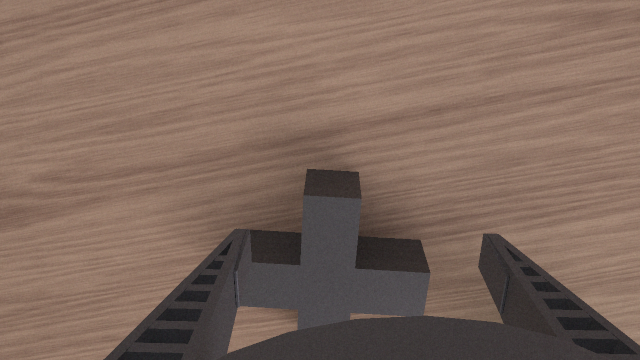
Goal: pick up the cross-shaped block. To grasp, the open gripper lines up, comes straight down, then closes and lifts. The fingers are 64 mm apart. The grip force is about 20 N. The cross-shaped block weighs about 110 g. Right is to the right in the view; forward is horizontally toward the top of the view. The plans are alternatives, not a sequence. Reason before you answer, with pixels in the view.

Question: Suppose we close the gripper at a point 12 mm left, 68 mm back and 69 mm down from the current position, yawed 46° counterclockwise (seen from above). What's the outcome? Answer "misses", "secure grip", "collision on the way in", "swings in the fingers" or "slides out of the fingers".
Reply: Open fingertips: [278, 336] and [377, 254]
Their height above the table: 37 mm
Way in: clear.
Between the pads: nothing. They close 7 mm short of it.
Answer: misses

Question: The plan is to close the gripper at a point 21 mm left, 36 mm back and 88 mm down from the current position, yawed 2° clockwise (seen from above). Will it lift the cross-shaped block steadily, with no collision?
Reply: Open fingertips: [237, 212] and [374, 219]
Their height above the table: 18 mm
Way in: clear.
The fingers overlap it by 13 mm from their tips.
Width at the pads: 26 mm
Once gripped, the pads press on it about 5° from head-on.
Weight: about 110 g
Center of mass: [326, 271], 31 mm horizontally from the middle of where it's gripped
The pads can hold that.
Answer: Yes

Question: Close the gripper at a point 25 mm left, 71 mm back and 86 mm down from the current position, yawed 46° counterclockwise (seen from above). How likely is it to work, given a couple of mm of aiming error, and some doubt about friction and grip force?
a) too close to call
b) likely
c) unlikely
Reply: Open fingertips: [256, 316] and [345, 239]
Their height above the table: 19 mm
Way in: a finger hits the cross-shaped block at [354, 258].
Answer: c

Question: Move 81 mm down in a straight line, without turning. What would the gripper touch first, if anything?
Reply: Path of the gripper's tip: [365, 248] to [354, 147]
Height above the table: 105 mm to 24 mm
Nothing is in the way.
Answer: Nothing

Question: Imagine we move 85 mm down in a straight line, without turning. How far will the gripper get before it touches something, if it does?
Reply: Path of the gripper's tip: [365, 248] to [354, 145]
Height above the table: 105 mm to 20 mm
Nothing is in the way.
Answer: All the way
